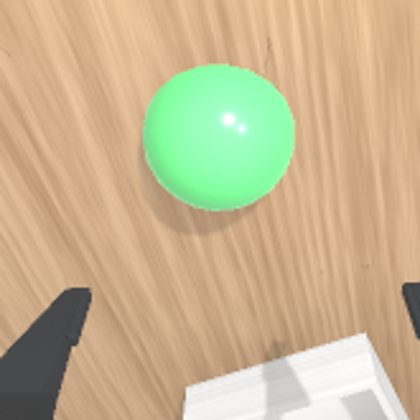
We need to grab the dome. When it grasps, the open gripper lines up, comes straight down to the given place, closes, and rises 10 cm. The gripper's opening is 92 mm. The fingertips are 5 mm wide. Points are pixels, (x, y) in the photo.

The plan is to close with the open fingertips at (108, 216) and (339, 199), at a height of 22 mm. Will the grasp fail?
Yes
